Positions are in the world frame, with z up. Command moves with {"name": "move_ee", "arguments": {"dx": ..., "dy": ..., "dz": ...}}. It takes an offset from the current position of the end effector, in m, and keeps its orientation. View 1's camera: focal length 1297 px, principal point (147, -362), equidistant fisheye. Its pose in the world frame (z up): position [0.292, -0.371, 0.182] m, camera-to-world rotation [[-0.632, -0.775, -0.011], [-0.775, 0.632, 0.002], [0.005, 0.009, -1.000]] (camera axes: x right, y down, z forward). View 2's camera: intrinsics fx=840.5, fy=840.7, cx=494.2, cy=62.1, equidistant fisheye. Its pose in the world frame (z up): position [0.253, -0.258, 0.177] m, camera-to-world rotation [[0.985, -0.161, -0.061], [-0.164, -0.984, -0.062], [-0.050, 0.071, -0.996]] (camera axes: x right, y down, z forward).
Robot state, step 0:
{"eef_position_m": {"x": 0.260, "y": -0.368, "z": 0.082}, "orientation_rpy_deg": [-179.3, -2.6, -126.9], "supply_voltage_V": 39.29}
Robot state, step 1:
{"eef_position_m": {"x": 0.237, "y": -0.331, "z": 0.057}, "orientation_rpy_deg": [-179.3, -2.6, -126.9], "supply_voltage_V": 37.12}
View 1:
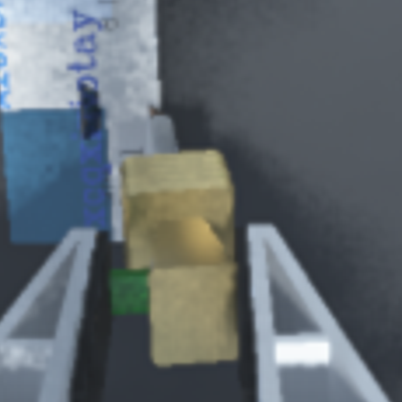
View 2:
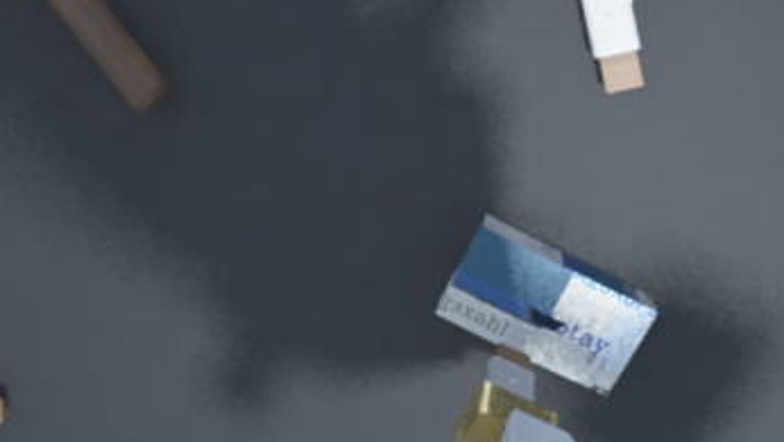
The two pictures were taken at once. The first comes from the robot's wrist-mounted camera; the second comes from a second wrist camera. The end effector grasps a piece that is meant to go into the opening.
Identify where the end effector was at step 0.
{"x": 0.260, "y": -0.368, "z": 0.082}
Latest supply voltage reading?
37.12 V
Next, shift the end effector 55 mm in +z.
{"name": "move_ee", "arguments": {"dx": 0.000, "dy": 0.000, "dz": 0.055}}
